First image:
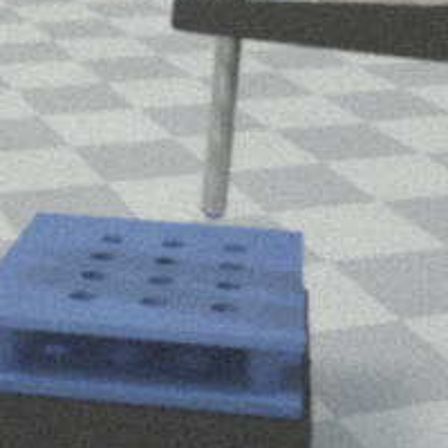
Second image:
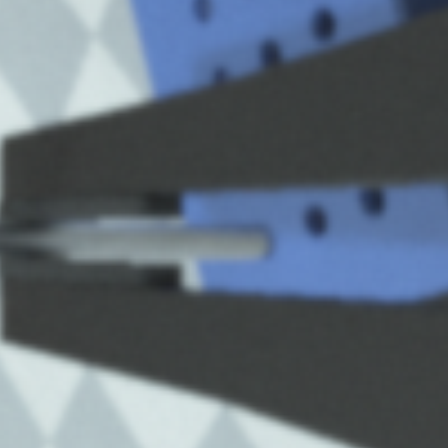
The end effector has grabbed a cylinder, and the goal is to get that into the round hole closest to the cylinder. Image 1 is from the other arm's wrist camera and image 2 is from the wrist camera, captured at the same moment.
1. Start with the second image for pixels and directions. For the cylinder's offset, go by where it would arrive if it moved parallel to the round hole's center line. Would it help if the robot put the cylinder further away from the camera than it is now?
No
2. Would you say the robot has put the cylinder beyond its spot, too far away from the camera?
Yes
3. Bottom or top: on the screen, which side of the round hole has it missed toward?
bottom
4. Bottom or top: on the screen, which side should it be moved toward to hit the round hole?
top
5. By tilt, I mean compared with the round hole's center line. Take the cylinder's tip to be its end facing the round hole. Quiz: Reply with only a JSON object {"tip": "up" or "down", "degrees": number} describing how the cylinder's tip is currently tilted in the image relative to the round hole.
{"tip": "down", "degrees": 8}
